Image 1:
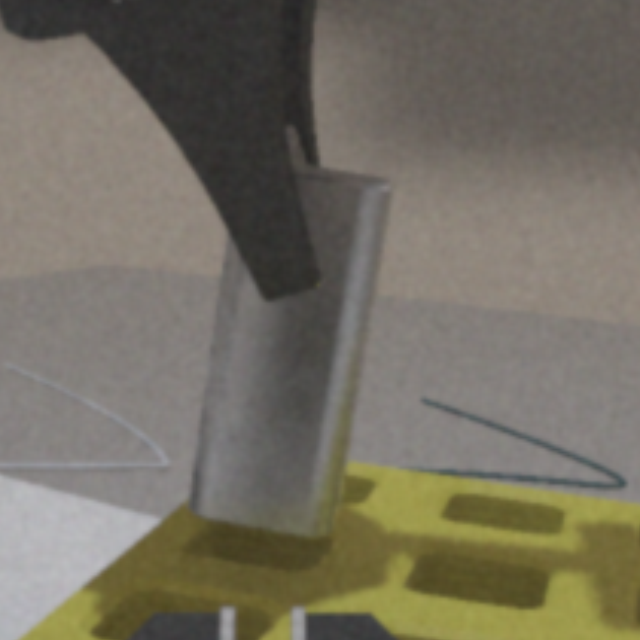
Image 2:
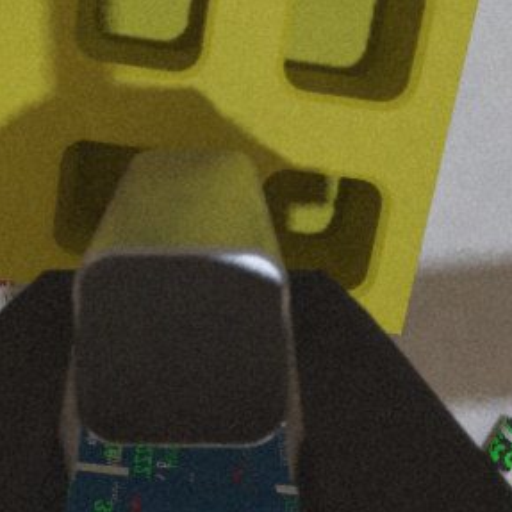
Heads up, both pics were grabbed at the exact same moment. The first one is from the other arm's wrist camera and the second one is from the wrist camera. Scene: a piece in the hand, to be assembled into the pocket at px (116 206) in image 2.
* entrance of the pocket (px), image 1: [258, 538]
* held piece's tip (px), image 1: [265, 509]
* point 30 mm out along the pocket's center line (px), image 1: [268, 411]
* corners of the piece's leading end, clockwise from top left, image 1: [211, 478], [336, 501], [325, 542], [187, 516]
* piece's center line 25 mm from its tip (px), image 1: [283, 396]
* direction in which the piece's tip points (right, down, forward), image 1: [-0.15, 0.96, 0.22]
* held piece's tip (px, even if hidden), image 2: [191, 213]
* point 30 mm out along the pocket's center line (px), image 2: [101, 253]
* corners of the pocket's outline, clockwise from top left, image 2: [61, 138], [186, 156], [169, 271], [49, 254]
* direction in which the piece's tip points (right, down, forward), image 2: [0.01, -0.17, 0.99]
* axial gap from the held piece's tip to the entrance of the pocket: 13.6 mm
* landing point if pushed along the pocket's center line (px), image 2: [192, 194]
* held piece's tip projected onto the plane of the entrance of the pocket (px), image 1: [260, 568]
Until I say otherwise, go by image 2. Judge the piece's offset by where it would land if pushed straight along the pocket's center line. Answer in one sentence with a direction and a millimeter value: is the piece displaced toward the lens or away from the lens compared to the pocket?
It is displaced 6.6 mm toward the lens.
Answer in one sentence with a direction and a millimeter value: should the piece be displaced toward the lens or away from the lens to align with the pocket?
It should be displaced 6.6 mm away from the lens.
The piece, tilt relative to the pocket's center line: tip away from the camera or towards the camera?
away
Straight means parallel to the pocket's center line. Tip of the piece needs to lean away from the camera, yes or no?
No
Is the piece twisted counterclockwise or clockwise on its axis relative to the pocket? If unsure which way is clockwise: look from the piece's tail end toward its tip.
counterclockwise
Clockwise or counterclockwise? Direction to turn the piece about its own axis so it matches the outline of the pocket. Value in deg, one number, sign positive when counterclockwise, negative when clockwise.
-8.4
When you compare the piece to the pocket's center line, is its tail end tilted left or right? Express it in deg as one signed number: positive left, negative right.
1.3
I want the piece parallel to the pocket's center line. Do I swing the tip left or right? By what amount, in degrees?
left, 1.3°
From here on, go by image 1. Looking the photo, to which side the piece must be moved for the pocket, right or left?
Left
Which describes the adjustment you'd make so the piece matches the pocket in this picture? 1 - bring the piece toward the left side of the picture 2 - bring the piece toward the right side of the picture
1
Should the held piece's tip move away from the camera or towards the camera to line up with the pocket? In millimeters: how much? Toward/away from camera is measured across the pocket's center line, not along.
away, 19.4 mm
